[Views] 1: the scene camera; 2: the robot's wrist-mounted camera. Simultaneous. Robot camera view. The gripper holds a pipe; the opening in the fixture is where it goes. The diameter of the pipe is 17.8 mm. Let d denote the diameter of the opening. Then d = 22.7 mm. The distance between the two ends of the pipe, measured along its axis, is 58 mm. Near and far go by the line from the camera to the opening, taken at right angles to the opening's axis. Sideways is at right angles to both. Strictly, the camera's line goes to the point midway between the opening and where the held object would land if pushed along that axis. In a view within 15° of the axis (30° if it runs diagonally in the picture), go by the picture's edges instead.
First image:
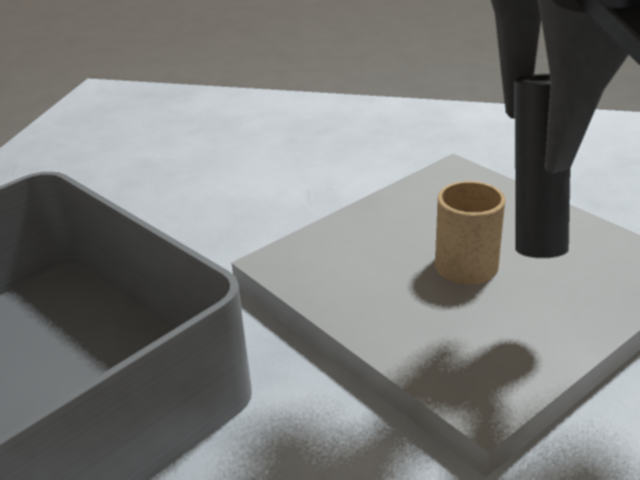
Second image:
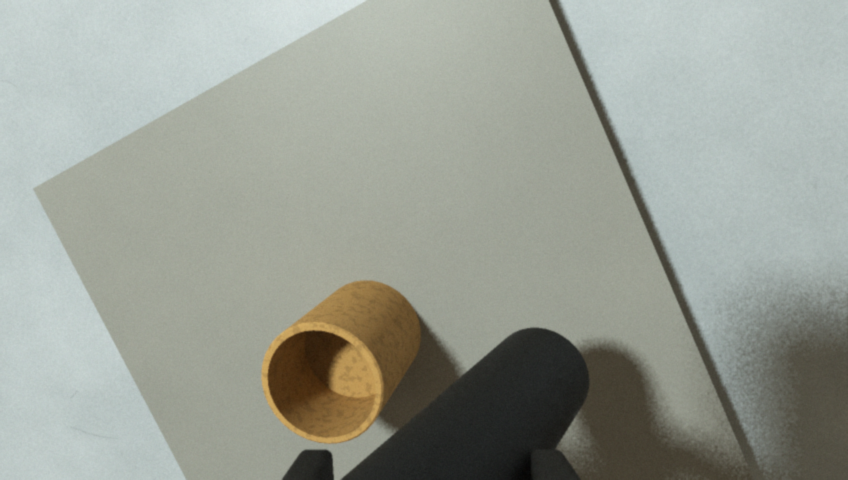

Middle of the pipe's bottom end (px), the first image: (541, 248)
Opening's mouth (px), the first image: (471, 197)
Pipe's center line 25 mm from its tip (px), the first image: (542, 178)
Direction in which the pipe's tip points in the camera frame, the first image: [0.09, 0.94, 0.34]
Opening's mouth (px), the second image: (320, 384)
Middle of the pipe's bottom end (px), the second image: (539, 375)
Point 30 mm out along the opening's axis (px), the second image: (248, 463)
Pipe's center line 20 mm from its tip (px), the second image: (501, 420)
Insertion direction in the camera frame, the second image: [0.21, -0.20, 0.96]
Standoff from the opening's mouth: 2.3 mm
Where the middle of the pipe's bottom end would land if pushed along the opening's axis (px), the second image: (540, 370)
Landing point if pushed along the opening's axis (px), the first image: (541, 254)

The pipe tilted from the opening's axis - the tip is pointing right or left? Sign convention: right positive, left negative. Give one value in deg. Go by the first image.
6

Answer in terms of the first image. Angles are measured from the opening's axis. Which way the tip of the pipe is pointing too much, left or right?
It points too much to the right.

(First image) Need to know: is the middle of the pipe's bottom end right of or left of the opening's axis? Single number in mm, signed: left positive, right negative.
-26.5

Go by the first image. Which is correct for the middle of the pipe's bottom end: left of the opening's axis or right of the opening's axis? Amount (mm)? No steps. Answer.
26.5 mm right

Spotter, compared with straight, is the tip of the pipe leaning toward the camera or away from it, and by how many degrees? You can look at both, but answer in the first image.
Toward the camera, 13°

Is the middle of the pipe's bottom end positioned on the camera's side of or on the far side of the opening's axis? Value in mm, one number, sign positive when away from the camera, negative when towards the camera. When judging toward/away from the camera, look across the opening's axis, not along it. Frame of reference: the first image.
-34.3

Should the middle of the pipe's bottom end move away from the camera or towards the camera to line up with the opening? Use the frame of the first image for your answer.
Away

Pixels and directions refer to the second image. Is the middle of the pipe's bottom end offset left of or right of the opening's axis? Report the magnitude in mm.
35.1 mm right

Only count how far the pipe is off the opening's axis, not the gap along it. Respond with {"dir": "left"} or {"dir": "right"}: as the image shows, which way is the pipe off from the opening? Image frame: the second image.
{"dir": "right"}
